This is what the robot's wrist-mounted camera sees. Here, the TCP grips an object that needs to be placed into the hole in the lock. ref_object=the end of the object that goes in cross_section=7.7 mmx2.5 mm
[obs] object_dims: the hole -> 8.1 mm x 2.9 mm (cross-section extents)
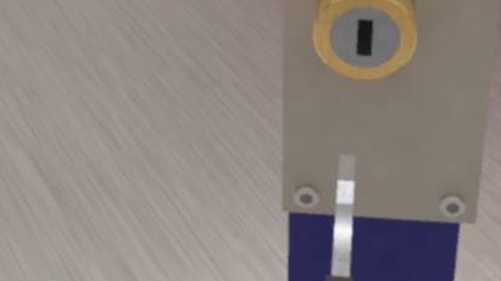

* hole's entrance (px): [364, 37]
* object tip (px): [347, 160]
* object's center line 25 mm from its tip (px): [341, 267]
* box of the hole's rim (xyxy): [356, 19, 373, 56]
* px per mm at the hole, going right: 5.3
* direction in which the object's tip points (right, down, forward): [0.09, -0.46, 0.88]
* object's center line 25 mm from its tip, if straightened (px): [341, 267]
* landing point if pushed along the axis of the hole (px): [353, 51]
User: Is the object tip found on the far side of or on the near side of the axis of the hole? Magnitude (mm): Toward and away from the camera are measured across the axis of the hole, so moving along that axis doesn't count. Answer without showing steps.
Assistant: far side, 3.3 mm
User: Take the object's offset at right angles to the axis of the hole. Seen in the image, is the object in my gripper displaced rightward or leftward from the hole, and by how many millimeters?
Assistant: Leftward, 1.9 mm
